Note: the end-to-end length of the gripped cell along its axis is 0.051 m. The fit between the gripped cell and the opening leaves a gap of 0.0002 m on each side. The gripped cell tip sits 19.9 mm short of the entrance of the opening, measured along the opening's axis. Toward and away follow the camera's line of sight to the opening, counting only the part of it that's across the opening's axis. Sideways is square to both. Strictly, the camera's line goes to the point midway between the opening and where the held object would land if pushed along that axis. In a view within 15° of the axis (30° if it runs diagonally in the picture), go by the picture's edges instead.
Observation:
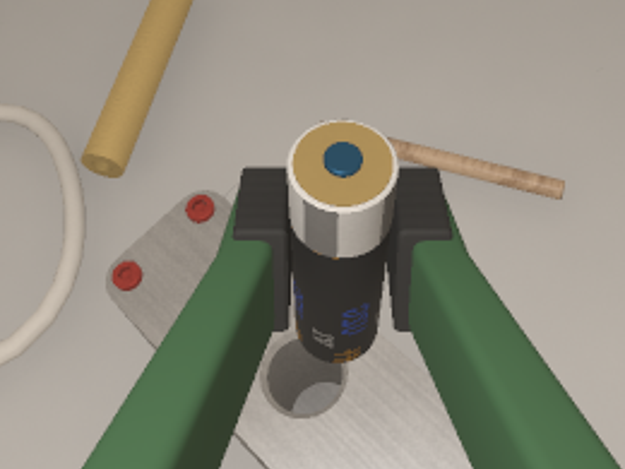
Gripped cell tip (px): [336, 323]
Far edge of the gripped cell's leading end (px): [321, 288]
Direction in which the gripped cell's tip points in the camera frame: [0.00, 0.63, 0.78]
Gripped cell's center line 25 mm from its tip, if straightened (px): [316, 262]
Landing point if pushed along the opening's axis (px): [349, 361]

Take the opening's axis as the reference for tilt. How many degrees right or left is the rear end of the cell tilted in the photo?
8° right.

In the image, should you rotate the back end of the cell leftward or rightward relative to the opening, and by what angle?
Leftward, 8°
